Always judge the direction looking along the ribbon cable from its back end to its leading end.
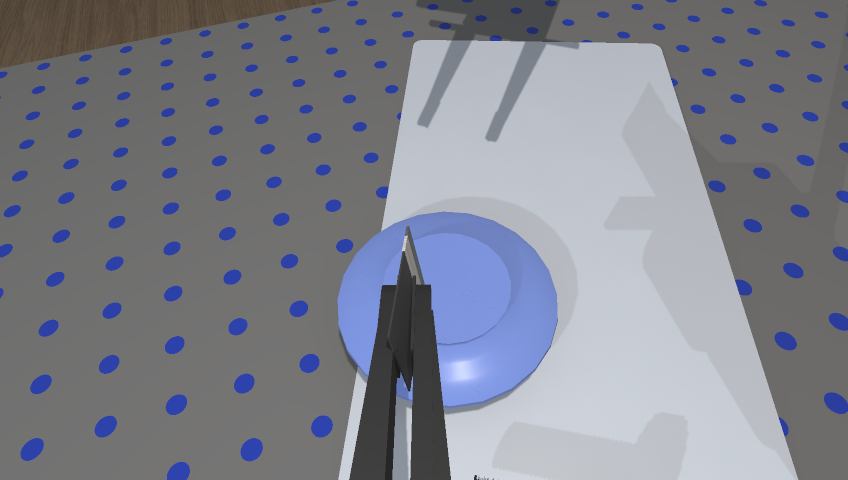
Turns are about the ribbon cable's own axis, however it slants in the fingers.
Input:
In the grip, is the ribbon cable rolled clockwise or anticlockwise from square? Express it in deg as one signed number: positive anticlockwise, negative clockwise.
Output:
9
